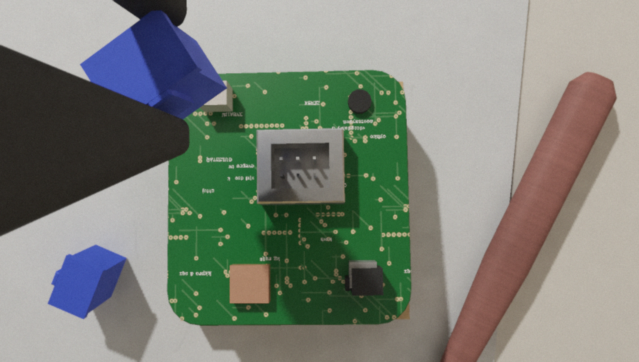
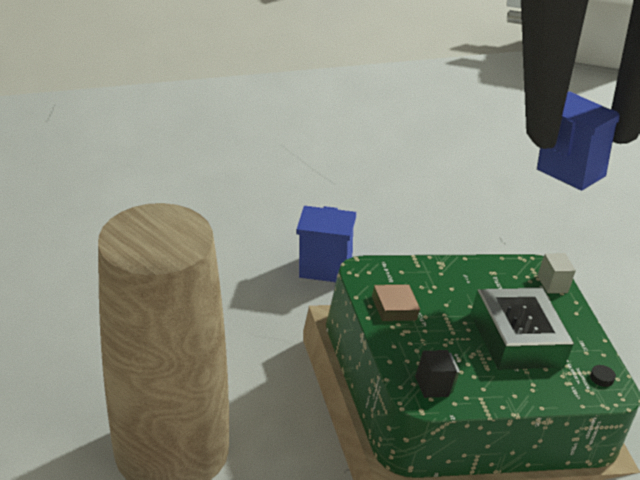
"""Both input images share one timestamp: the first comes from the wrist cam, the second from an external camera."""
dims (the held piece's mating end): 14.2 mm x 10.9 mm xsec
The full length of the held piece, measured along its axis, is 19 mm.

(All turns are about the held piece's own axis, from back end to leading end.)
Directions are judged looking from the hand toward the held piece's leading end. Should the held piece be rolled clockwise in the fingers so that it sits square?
Yes
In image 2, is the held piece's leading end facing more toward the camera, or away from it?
Away
